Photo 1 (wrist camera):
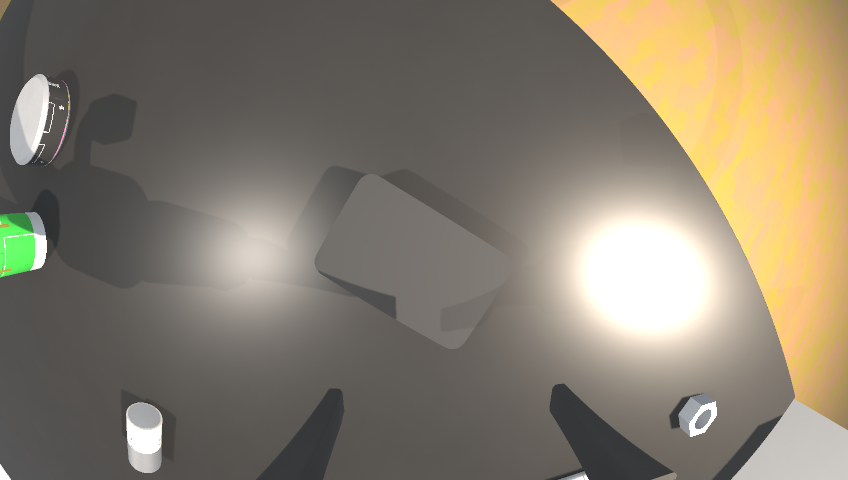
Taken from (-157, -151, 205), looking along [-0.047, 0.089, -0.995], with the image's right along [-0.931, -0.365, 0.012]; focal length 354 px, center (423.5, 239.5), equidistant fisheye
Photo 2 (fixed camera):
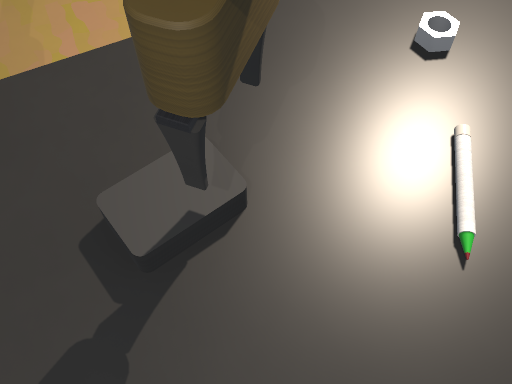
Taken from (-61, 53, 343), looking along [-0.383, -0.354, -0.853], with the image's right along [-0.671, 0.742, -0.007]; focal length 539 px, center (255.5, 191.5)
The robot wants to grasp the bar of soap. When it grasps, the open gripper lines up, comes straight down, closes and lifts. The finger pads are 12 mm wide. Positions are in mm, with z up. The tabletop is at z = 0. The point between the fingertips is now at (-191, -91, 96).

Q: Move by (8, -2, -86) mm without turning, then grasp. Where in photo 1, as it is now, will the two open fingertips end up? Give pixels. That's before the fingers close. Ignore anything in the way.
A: (361, 315) and (490, 315)

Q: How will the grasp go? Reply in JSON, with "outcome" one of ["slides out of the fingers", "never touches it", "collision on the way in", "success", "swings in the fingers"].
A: {"outcome": "slides out of the fingers"}
